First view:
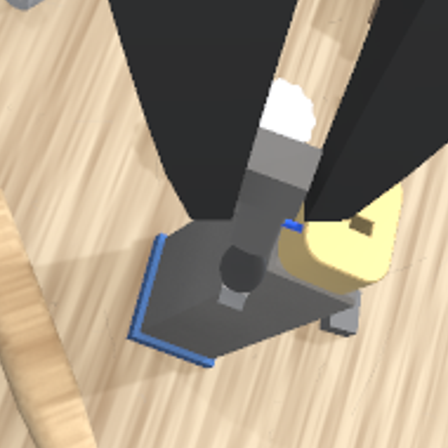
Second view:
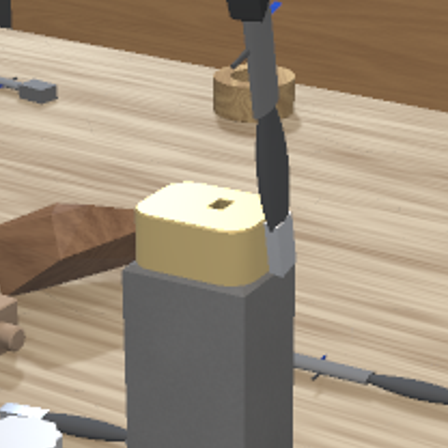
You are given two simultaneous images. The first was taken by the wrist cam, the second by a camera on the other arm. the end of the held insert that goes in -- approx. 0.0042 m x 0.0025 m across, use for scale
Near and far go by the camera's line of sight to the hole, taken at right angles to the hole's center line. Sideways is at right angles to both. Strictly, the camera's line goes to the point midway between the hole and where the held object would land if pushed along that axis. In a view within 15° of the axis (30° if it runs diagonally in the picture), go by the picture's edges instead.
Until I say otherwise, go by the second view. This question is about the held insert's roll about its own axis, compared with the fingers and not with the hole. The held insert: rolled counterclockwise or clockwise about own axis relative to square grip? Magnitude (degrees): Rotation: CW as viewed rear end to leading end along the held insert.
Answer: Hard to tell from this view: probably between 44° clockwise and 15° clockwise. A closer look or another angle would help.
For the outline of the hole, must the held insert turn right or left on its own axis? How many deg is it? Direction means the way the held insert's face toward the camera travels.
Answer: Hard to tell from this view: probably between 8° left and 21° right. I'd look again from closer, or from another side.
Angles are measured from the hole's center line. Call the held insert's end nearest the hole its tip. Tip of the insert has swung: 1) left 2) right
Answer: 2
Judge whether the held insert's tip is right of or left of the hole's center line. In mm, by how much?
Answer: 10 mm right
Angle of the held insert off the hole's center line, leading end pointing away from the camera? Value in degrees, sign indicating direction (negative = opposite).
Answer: 21
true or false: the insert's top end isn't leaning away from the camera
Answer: true
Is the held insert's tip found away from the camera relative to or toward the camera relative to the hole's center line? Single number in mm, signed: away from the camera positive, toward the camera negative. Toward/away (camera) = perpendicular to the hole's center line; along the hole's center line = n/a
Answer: -30
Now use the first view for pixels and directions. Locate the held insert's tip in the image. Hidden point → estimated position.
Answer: (231, 300)
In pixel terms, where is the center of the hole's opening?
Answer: (361, 224)
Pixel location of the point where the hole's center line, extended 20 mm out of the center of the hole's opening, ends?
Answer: (426, 193)
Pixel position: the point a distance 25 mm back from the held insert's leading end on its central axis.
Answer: (245, 260)
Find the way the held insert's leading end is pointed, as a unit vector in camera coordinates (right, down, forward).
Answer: [-0.05, 0.27, 0.96]
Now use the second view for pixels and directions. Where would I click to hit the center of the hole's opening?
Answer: (220, 204)
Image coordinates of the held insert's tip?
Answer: (283, 267)
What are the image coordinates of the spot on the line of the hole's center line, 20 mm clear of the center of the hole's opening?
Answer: (220, 94)
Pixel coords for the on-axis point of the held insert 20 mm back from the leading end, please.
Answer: (273, 172)
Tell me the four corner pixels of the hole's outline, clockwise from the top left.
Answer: (207, 206), (220, 198), (234, 201), (221, 209)
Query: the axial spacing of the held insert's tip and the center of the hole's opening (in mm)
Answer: 1
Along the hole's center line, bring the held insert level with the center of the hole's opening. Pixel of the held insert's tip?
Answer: (283, 272)
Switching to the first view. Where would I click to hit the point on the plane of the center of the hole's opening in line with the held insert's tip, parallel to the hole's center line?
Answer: (229, 301)
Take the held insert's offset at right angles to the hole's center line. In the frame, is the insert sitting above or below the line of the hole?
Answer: Below
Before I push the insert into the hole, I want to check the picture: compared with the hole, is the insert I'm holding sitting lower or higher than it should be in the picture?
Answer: lower
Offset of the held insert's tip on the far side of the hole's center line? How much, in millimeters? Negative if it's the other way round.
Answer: -32
